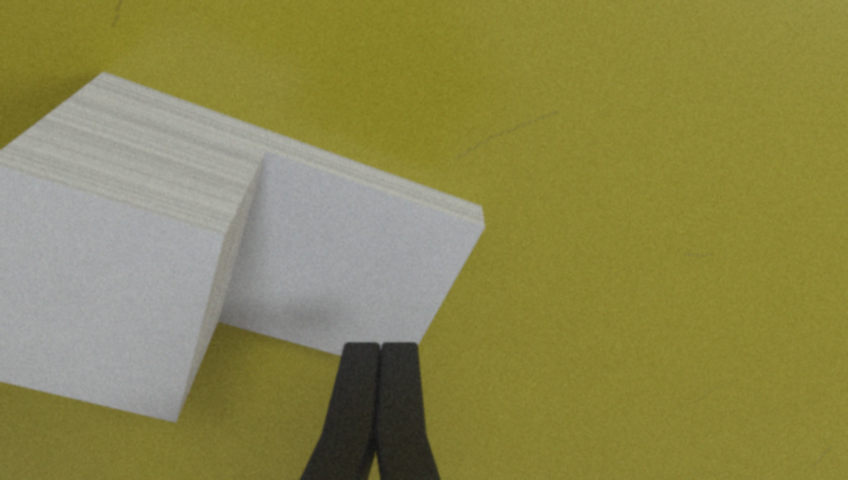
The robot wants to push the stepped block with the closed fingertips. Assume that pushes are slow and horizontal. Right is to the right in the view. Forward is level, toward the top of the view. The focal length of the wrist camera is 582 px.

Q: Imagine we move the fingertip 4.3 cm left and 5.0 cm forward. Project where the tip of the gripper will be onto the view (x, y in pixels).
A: (160, 186)

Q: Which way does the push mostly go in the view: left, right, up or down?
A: left

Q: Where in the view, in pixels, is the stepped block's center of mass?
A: (195, 253)

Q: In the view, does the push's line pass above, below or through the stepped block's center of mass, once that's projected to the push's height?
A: Above it

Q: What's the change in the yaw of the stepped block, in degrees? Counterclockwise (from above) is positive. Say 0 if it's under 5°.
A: 29
